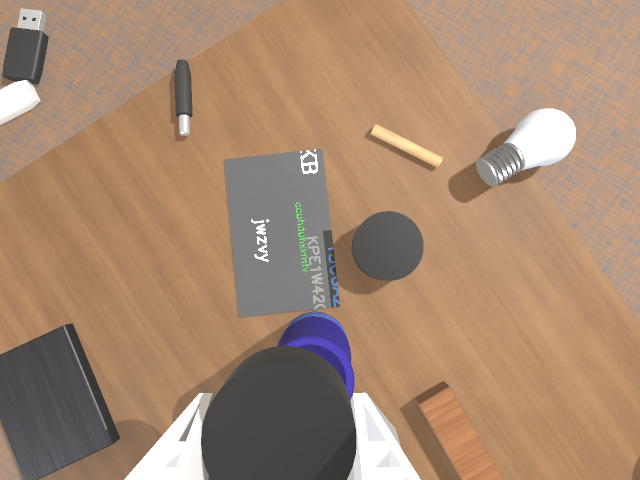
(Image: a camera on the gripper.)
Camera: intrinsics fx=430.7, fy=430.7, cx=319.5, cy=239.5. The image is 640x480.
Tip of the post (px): (310, 381)
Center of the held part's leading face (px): (285, 411)
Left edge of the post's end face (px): (267, 381)
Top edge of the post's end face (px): (310, 338)
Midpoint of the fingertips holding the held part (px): (283, 417)
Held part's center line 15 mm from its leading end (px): (279, 436)
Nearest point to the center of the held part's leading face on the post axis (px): (306, 415)
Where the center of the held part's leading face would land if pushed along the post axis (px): (294, 378)
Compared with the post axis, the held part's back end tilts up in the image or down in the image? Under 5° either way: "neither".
neither
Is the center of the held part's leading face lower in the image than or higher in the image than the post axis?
Higher
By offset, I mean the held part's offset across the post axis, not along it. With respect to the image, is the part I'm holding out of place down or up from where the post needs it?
up
